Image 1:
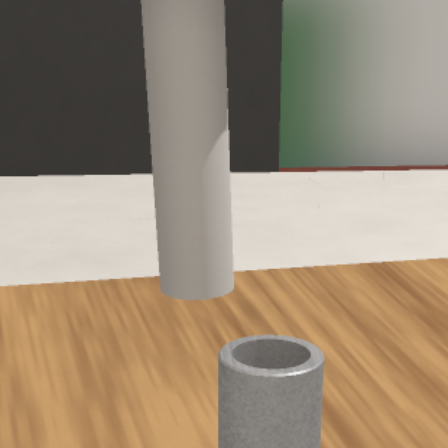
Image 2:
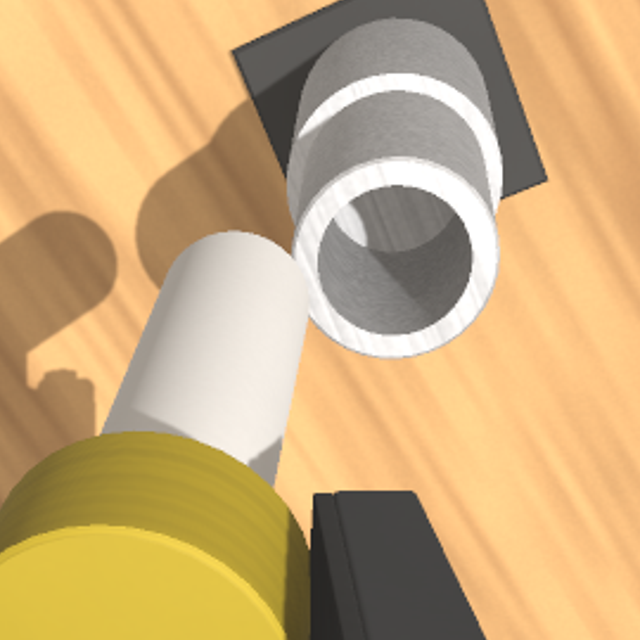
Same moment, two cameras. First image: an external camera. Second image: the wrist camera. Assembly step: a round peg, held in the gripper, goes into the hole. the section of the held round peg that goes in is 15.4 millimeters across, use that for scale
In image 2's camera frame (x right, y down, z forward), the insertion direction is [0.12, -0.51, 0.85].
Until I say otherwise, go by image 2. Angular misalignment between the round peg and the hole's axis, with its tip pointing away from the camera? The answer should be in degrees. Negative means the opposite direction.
-1.3
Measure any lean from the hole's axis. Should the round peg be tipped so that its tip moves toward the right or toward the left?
Its tip should move toward the left.
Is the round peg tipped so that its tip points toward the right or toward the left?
Its tip points toward the right.
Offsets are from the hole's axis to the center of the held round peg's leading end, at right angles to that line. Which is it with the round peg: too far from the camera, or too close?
Too far from the camera, 2 mm.
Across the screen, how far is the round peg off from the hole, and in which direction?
16 mm to the left
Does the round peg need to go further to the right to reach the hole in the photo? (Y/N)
Y
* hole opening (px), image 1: [271, 353]
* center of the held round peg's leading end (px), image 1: [197, 287]
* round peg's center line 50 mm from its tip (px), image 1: [184, 35]
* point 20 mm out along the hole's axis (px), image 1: [273, 262]
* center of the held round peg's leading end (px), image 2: [235, 304]
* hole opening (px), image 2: [394, 262]
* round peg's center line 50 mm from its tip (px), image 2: [167, 525]
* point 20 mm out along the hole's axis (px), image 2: [395, 325]
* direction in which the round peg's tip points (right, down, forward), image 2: [0.16, -0.53, 0.84]
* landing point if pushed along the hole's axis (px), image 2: [243, 265]
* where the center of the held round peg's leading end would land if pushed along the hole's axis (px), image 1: [197, 344]
